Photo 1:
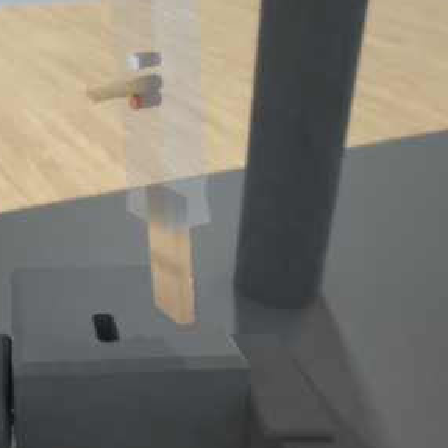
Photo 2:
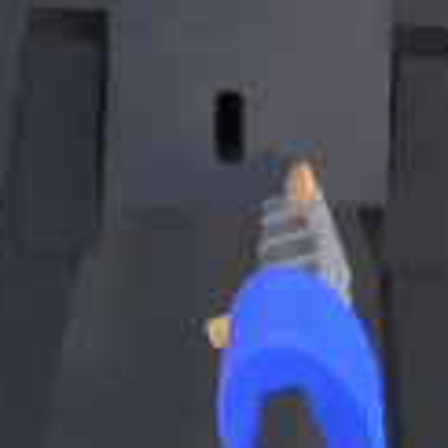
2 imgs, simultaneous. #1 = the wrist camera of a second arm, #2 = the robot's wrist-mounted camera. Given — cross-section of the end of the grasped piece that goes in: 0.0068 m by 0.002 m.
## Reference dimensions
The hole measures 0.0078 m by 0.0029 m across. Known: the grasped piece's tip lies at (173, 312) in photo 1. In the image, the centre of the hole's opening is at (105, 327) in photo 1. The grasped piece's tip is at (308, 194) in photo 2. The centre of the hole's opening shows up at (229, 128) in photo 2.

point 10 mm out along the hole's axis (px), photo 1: (107, 257)
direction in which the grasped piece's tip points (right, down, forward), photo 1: [0.11, 0.95, 0.29]
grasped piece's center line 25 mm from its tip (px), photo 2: (305, 290)
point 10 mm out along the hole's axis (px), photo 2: (235, 159)
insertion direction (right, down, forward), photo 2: [-0.01, -0.27, 0.96]
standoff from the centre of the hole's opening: 4.8 mm
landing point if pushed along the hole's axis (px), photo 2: (303, 178)
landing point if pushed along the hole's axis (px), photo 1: (172, 346)

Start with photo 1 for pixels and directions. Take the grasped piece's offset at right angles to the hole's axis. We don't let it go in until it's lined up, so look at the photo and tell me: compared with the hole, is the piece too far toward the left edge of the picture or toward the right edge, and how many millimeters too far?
Toward the right edge, 8.6 mm

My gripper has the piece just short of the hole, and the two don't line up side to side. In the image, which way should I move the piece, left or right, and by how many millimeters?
Left, 8.6 mm

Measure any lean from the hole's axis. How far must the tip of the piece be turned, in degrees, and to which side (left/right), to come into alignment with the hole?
6.2 degrees, left

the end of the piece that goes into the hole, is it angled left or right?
right

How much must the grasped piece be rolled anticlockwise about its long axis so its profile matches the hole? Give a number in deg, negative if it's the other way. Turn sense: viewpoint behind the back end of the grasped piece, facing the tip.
-19.1

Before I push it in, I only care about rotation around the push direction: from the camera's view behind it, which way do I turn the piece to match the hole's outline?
Clockwise

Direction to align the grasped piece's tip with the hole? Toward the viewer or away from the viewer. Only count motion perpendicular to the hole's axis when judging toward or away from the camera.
away

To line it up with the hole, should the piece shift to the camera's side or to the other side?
the other side

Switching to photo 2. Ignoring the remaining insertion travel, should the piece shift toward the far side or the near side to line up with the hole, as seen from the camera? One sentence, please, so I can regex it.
It should shift toward the near side.
